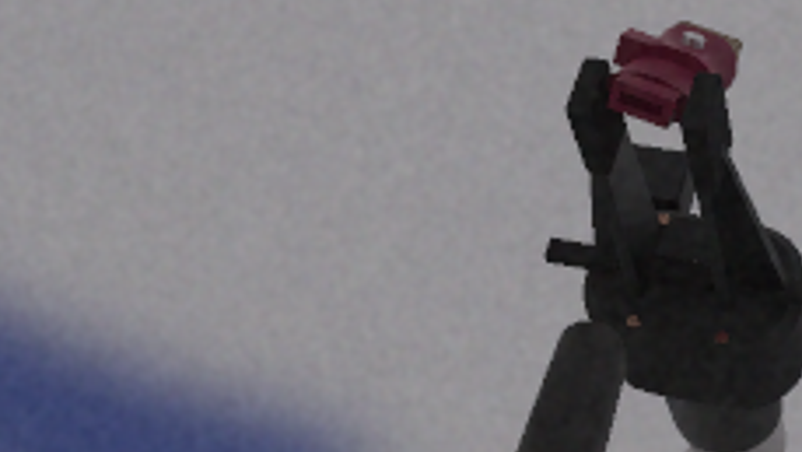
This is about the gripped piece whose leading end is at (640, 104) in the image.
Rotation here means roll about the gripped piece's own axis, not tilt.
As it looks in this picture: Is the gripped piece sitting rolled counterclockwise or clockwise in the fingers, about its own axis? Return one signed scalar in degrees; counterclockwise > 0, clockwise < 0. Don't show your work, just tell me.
-13
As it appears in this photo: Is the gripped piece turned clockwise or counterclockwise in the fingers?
Clockwise
